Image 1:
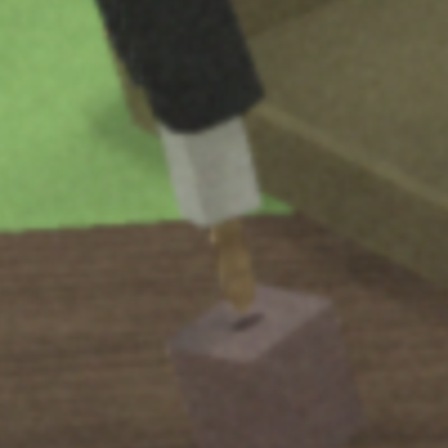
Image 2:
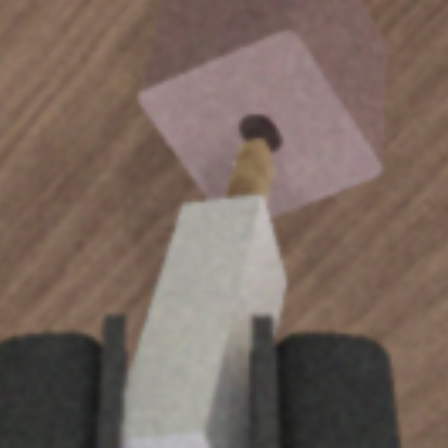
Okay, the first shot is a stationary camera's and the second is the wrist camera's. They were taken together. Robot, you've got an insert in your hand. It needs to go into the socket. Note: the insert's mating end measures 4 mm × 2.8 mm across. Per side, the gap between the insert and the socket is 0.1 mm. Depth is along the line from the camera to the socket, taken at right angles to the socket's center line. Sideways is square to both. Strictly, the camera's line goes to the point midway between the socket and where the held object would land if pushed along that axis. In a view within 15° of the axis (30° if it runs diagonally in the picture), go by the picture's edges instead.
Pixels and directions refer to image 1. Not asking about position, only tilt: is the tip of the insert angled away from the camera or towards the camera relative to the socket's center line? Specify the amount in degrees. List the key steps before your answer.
If it were straight, the insert would be seen about 64° from end-on
It's seen about 68° from end-on
Its back end leans 68 - 64 = 4° away from the camera, so its tip points towards the camera
=> towards, 4°
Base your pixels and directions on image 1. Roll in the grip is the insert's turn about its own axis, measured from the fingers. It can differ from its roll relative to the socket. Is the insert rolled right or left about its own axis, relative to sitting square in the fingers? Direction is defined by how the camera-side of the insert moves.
right
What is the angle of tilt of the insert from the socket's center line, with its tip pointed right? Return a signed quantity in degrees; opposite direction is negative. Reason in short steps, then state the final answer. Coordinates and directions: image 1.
Tip at (244, 310)
20 mm back along its center line: (210, 163)
If it were straight, that would be at (200, 170)
The difference has a component of 11.7 px right
At about 8.34 px/mm, that's 11.7 / 8.34 = 1.4 mm
Its back end leans asin(1.4 / 20) = 4° that way, so its tip points left
=> -4
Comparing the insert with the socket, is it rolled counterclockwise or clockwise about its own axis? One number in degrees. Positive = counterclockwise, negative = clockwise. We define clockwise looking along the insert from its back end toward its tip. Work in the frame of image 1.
-16
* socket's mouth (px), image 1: (248, 322)
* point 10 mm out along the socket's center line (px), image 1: (226, 253)
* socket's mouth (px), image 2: (260, 134)
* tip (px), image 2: (260, 147)
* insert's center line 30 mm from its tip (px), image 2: (199, 381)
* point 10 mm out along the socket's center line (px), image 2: (250, 209)
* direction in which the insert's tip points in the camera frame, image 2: [0.17, -0.48, 0.86]
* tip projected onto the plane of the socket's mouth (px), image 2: (261, 134)
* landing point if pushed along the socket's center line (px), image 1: (248, 322)
